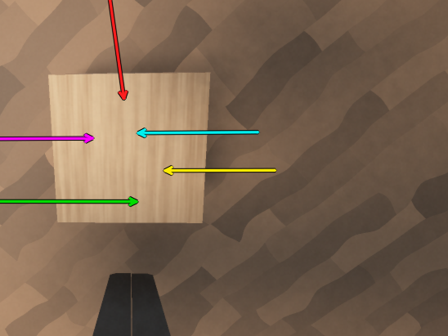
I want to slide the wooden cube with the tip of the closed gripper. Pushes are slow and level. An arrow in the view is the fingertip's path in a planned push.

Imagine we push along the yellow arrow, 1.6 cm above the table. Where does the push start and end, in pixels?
From (275, 170) to (165, 170)

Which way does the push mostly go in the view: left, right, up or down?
left

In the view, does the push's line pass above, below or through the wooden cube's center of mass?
Below it

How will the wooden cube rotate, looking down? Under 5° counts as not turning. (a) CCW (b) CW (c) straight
b
